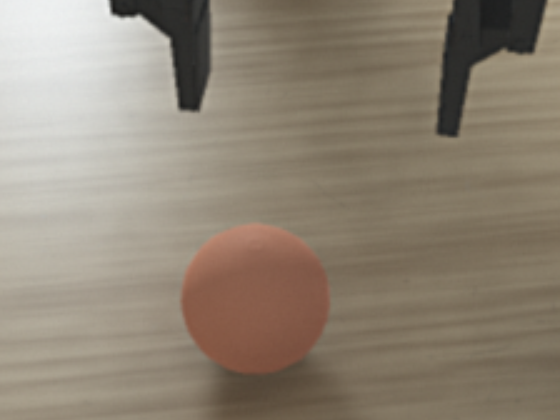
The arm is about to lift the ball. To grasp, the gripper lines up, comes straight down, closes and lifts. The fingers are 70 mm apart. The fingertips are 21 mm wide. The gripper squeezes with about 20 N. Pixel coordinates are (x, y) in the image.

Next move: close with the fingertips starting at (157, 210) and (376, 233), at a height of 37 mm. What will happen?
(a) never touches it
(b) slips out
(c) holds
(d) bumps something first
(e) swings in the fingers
b
